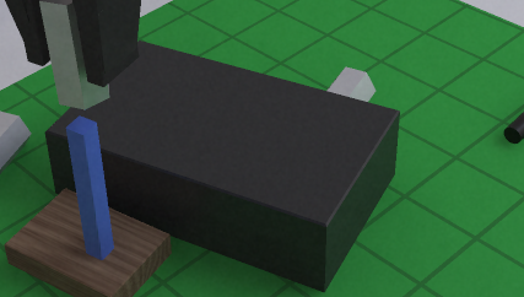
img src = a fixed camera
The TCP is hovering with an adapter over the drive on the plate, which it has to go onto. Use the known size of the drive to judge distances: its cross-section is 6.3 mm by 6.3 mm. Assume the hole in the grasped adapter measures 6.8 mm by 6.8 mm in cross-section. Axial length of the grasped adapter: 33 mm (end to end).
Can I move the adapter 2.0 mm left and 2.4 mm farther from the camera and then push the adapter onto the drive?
No. That move goes the wrong way. Twist the adapter 10° clockwise, as seen from its tail end. Shift the adapter 2.0 mm left and 2.4 mm closer to the camera. Then slide it straight on.
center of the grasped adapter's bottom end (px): [84, 93]
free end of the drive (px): [81, 125]
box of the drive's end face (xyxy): [65, 115, 97, 135]
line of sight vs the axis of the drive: 52°
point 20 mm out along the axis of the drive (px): [72, 66]
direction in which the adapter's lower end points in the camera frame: [0.11, 0.81, 0.58]
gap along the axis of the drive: 8.8 mm
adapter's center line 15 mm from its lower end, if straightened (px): [77, 47]
